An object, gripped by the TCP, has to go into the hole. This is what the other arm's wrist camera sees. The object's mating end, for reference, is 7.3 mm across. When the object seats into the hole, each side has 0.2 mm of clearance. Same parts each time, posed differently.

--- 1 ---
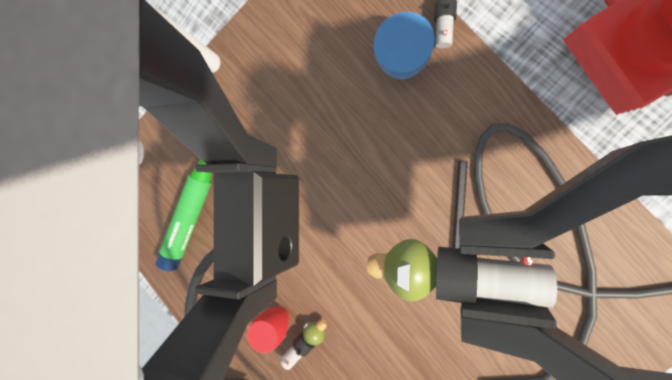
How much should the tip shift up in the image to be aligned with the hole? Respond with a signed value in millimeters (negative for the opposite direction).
3
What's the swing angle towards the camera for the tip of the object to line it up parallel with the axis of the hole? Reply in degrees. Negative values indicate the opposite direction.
-3.2
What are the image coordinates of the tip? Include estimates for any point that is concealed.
[369, 264]

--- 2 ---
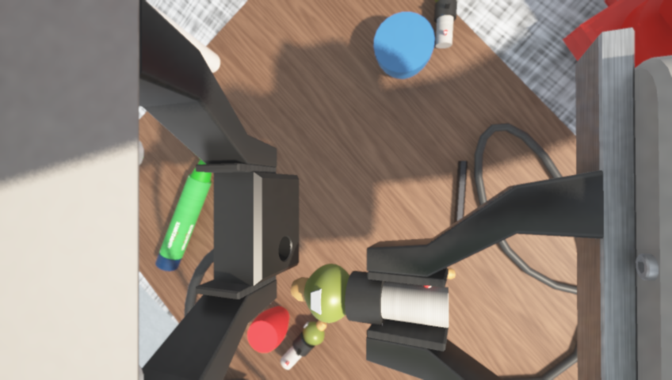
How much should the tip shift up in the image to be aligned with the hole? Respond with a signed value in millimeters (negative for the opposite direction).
12
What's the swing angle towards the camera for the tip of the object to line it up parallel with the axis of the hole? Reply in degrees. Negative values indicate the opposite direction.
-1.9
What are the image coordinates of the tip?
[294, 287]

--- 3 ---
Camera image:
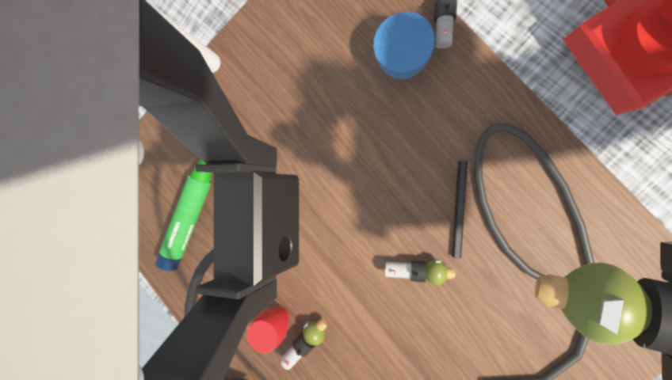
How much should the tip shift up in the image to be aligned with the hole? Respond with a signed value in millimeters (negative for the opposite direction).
4
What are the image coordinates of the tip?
[537, 287]

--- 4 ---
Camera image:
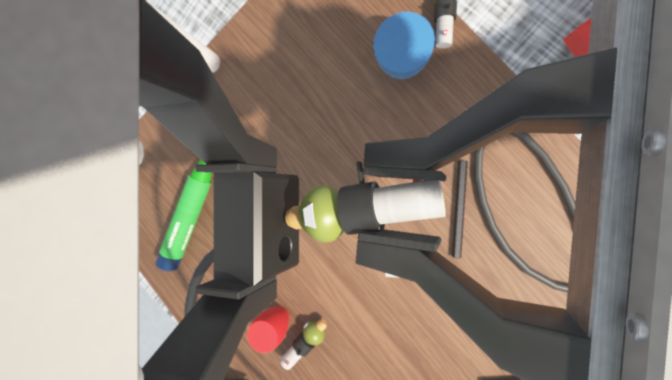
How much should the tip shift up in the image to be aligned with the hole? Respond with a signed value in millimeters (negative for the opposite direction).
-10
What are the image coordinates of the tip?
[289, 218]

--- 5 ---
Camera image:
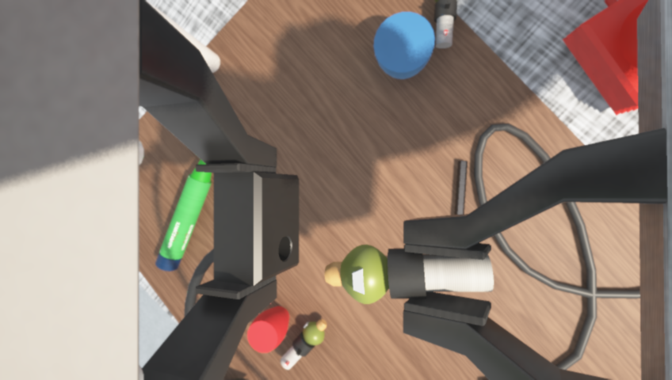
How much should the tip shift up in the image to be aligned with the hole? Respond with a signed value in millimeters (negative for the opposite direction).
7
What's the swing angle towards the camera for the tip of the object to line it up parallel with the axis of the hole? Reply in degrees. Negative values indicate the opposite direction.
-7.8
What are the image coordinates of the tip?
[326, 273]

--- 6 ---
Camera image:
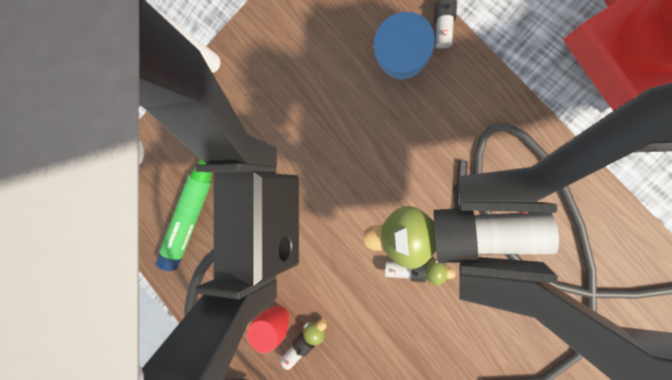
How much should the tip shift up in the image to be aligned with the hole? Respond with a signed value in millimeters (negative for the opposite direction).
-5
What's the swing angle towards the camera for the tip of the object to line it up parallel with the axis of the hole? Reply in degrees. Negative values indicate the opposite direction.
-2.6
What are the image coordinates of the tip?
[366, 238]

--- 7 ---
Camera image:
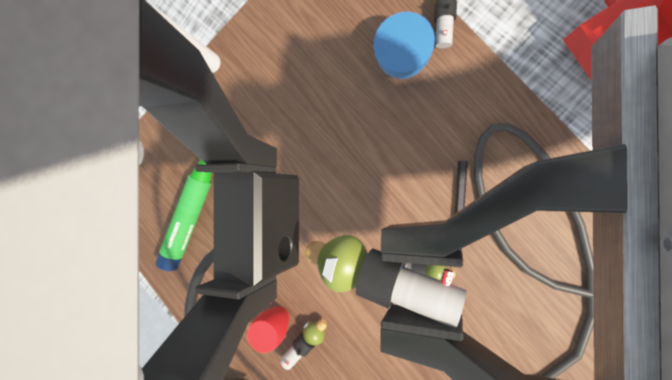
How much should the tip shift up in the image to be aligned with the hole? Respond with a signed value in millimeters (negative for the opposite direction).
0
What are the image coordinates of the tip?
[308, 249]

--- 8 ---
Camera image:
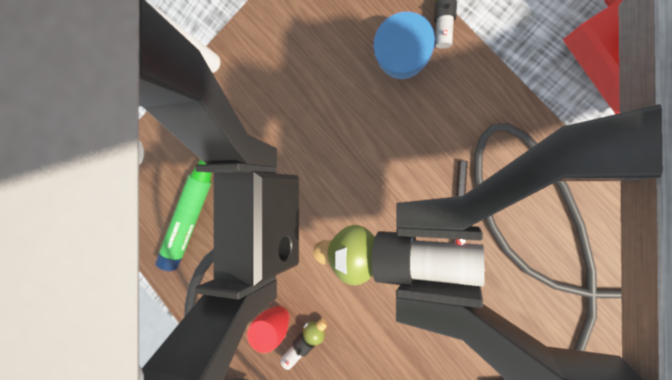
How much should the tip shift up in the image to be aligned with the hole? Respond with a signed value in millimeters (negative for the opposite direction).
0
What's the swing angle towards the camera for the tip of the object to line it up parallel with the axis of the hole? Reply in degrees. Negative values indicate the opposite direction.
0.0
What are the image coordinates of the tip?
[316, 251]
